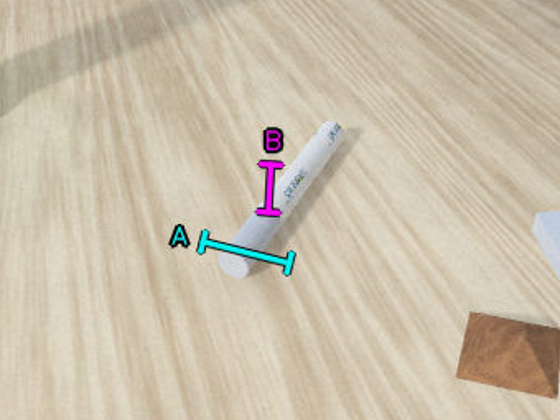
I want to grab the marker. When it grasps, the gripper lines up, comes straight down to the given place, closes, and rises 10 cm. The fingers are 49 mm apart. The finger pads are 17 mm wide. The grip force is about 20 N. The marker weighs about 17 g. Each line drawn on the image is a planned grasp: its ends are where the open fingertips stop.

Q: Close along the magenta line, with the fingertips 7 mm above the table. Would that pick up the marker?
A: No
